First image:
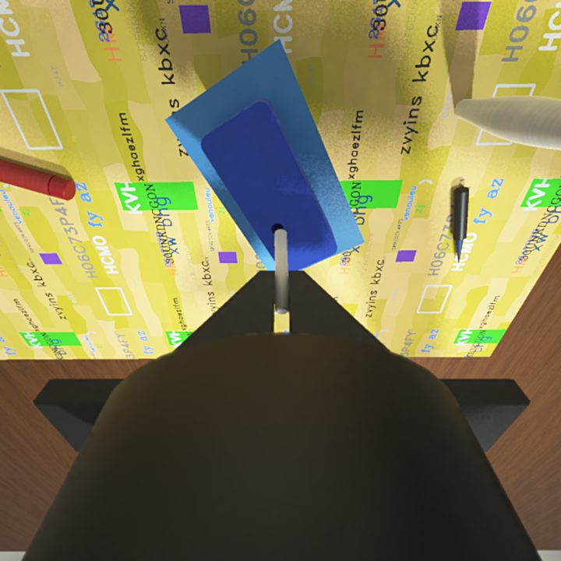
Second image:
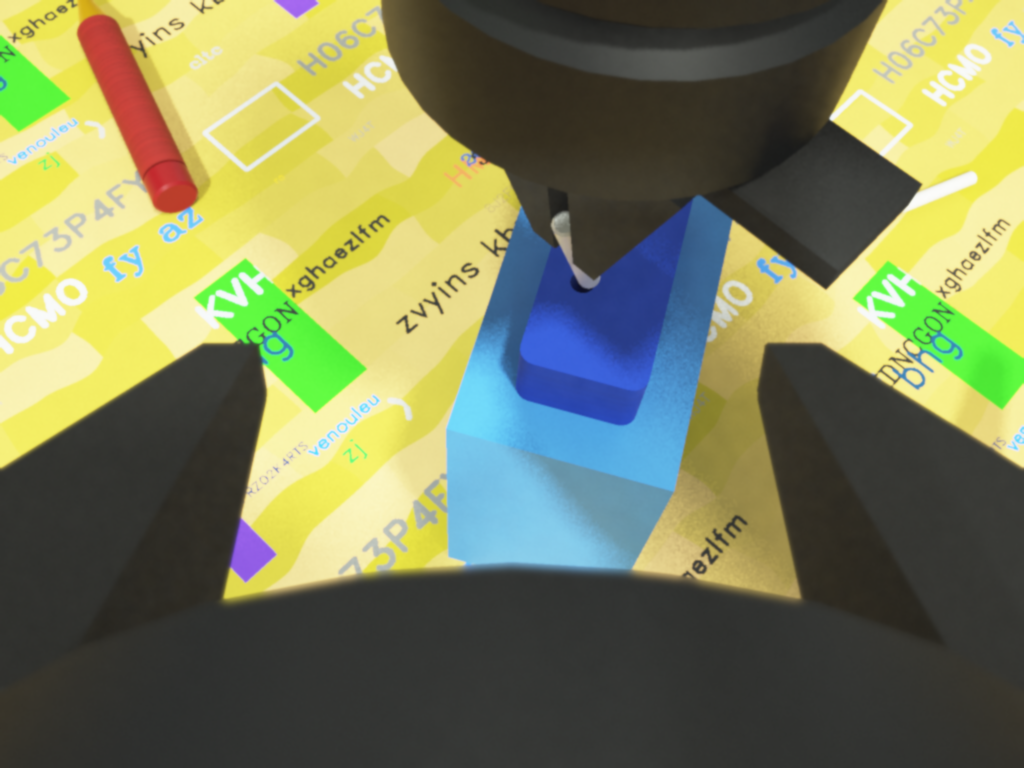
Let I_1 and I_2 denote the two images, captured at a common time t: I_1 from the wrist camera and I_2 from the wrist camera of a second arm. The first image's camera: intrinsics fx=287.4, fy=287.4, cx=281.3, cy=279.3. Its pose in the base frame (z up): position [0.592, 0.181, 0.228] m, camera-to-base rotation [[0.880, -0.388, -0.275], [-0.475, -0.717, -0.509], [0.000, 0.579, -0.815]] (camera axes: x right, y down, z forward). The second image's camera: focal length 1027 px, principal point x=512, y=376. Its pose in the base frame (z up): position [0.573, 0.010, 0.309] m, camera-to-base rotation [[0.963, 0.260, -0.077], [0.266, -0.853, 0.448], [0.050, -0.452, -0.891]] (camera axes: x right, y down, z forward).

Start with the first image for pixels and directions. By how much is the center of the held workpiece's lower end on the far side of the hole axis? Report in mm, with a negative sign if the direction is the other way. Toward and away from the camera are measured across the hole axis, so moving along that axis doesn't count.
0
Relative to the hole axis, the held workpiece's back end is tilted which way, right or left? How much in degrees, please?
Right, 1 degree
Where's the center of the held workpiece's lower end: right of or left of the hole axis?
Right
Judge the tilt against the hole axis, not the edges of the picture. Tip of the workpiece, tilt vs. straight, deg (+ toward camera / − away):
22°
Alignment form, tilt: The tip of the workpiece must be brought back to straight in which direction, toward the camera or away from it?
The tip must be brought back 22° away from the camera.
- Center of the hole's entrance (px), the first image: x=277, y=229
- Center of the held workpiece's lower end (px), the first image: x=280, y=232
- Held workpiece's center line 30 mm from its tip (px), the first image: x=281, y=294
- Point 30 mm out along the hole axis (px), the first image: x=276, y=267
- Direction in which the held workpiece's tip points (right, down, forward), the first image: [-0.02, -0.84, 0.55]
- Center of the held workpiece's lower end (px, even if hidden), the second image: x=589, y=278
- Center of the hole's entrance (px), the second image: x=582, y=282
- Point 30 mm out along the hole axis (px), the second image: x=599, y=201
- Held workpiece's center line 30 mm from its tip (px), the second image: x=569, y=235
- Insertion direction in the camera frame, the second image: [-0.05, 0.45, 0.89]
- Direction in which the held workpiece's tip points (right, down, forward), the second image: [0.20, 0.18, 0.96]
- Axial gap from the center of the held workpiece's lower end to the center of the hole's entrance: 3 mm
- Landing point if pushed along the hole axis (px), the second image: x=587, y=286
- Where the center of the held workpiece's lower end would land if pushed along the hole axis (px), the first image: x=280, y=229
